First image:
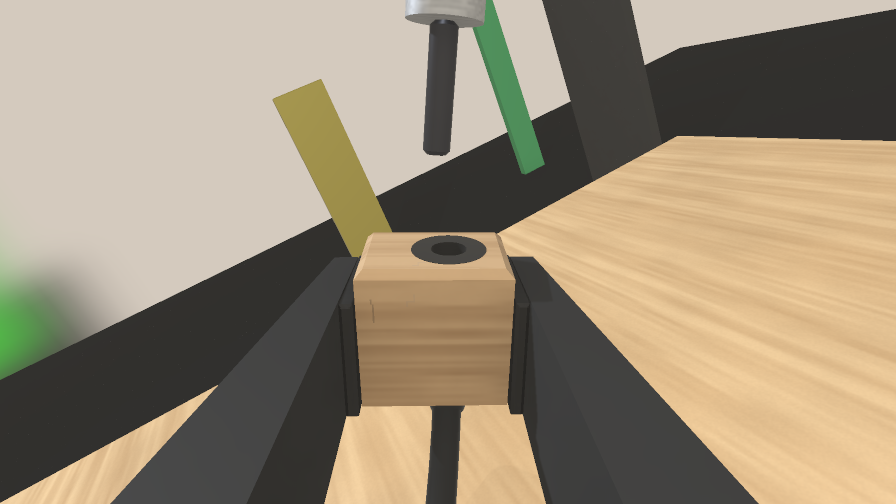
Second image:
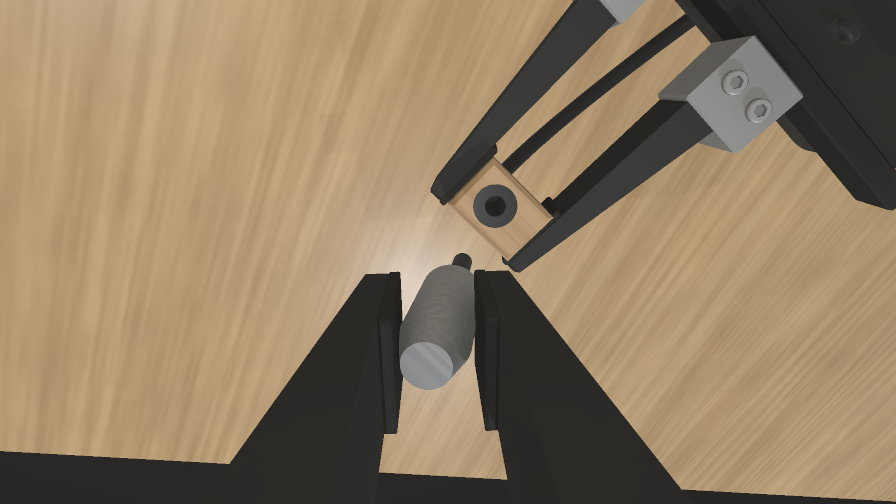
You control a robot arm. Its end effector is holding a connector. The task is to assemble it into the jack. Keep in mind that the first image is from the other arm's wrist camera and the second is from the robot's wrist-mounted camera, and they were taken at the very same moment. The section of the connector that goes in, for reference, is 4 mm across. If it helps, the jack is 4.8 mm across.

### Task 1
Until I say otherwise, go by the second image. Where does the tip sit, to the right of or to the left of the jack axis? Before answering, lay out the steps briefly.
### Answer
Tip at (462, 261), jack at (495, 206)
Gap along the axis ≈ 9.9 mm
Pushed straight in, it lands at (462, 248)
Its miss has a component of 32.2 px to the left
Scale that way ≈ 4.39 px/mm
Offset = 32.2 / 4.39 = 7.3 mm
So: left

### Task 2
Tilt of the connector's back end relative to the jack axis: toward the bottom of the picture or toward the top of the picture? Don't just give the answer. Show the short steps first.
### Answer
Tip at (462, 261)
30 mm back along its center line: (441, 323)
If it were straight, that would be at (465, 318)
The difference has a component of 5.8 px toward the bottom of the picture
At about 6.0 px/mm, that's 5.8 / 6.0 = 1.0 mm
Its back end leans asin(1.0 / 30) = 2° that way, so its tip points toward the top of the picture
So: down

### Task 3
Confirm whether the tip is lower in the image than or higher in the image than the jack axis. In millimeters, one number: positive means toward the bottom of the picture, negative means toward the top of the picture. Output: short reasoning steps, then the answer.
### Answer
Tip at (462, 261), jack at (495, 206)
Gap along the axis ≈ 9.9 mm
Pushed straight in, it lands at (462, 248)
Its miss has a component of 42.4 px toward the bottom of the picture
Scale that way ≈ 4.28 px/mm
Offset = 42.4 / 4.28 = 9.9 mm
So: +9.9

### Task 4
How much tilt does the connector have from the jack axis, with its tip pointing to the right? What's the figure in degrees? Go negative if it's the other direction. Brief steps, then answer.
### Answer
Tip at (462, 261)
30 mm back along its center line: (441, 323)
If it were straight, that would be at (465, 318)
The difference has a component of 23.9 px to the left
At about 6.49 px/mm, that's 23.9 / 6.49 = 3.7 mm
Its back end leans asin(3.7 / 30) = 7° that way, so its tip points to the right
So: +7
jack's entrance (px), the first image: (448, 248)
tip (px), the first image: (436, 154)
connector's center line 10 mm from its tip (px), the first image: (440, 82)
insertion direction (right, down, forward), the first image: [-0.01, 0.92, 0.39]
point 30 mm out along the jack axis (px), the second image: (508, 239)
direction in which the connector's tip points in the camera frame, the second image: [0.14, -0.30, 0.94]
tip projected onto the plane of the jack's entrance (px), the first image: (436, 218)

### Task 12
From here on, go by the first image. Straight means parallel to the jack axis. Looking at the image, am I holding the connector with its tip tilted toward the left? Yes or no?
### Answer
Yes

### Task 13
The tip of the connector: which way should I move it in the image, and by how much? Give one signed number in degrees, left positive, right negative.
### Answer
-4°
